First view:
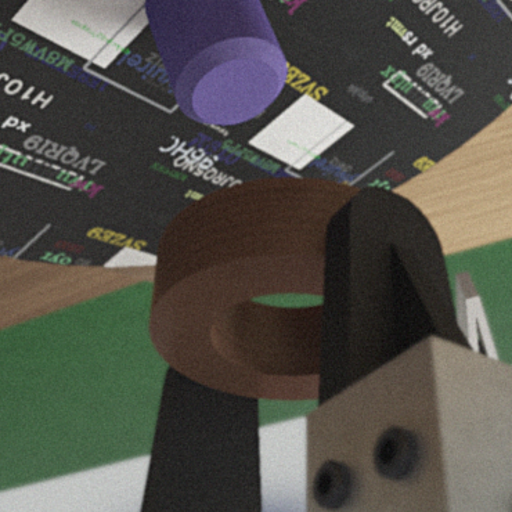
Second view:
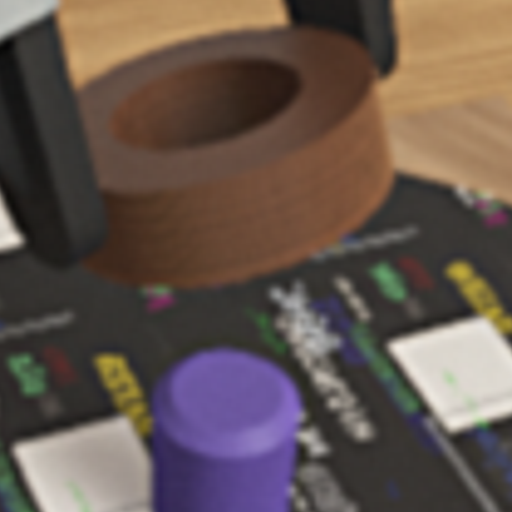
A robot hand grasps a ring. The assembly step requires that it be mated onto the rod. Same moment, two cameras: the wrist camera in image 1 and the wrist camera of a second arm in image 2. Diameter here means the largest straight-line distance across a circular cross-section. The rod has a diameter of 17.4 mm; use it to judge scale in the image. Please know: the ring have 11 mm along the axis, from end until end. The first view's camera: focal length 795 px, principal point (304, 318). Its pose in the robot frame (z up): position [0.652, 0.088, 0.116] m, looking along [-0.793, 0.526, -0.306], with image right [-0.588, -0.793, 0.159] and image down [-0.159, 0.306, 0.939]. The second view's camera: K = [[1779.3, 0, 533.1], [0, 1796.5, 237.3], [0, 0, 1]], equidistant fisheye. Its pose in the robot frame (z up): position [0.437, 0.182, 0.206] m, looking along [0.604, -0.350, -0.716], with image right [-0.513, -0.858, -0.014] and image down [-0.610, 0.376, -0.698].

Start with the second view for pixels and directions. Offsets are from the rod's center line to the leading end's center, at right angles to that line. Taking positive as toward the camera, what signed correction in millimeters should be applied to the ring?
-1 mm
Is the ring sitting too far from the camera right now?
No
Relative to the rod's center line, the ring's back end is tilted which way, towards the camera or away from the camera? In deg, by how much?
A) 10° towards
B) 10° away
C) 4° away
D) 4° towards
B
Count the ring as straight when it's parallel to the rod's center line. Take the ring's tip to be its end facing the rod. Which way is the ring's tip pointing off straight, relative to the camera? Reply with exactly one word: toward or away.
toward
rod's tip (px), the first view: (235, 93)
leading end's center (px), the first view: (292, 265)
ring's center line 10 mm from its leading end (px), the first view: (291, 329)
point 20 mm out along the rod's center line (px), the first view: (278, 199)
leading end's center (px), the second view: (228, 197)
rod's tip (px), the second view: (227, 390)
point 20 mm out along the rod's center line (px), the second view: (238, 261)
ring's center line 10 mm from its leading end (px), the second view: (207, 113)
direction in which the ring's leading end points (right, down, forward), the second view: [0.14, 0.85, 0.51]
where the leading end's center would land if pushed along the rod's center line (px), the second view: (213, 397)
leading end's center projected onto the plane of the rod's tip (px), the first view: (228, 102)
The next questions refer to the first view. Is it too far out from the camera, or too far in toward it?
Too far out from the camera, 1 mm.
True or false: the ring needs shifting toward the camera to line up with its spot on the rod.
True
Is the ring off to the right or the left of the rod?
It's off to the left.
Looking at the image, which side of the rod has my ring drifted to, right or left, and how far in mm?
Left, 2 mm
